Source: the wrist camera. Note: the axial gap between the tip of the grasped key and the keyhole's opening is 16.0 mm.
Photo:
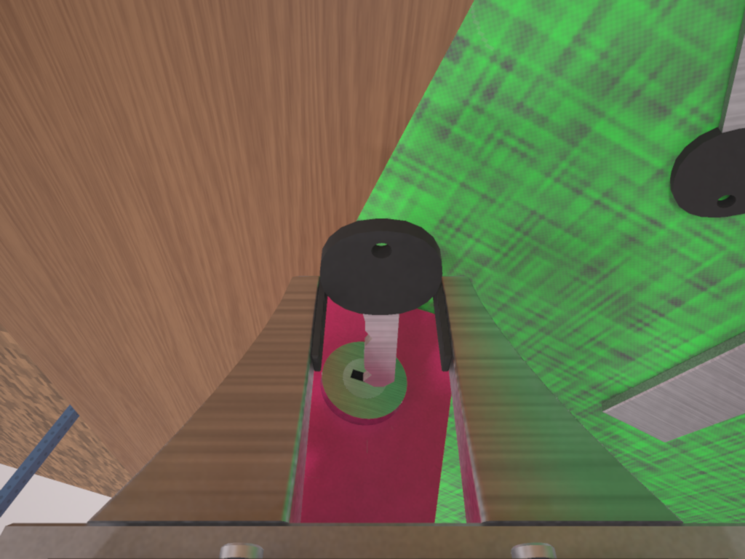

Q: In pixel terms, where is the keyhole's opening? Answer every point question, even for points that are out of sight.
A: (365, 377)
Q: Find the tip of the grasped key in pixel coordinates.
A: (378, 382)
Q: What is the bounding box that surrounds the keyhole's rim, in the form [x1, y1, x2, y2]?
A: [350, 369, 379, 386]
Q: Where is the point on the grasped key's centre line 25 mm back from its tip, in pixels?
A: (379, 330)
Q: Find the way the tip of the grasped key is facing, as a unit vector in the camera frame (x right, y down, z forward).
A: [0.00, 0.68, 0.73]
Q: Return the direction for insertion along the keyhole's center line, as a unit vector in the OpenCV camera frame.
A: [-0.18, 0.67, 0.72]
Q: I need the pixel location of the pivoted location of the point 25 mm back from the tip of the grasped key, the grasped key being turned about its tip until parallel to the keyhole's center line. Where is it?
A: (398, 331)
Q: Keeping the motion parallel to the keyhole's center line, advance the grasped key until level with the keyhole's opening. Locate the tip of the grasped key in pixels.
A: (368, 408)
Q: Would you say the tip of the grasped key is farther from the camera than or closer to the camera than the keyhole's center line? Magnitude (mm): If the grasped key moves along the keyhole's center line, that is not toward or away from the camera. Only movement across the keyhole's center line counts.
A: 9.8 mm closer
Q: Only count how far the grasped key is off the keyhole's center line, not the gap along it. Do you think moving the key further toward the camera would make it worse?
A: Yes
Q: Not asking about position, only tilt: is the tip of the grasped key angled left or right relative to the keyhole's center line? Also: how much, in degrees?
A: 10° right
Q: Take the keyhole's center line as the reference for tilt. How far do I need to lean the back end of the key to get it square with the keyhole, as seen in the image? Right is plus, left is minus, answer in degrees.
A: 10°
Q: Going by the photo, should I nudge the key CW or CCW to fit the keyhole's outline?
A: Nudge it 14° CW.
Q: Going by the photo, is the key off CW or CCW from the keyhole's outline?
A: It's off 14° CCW.
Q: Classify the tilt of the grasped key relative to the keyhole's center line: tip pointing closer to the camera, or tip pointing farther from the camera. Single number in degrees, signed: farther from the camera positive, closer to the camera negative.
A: 3
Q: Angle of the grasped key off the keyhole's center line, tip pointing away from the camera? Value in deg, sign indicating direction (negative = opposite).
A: 3
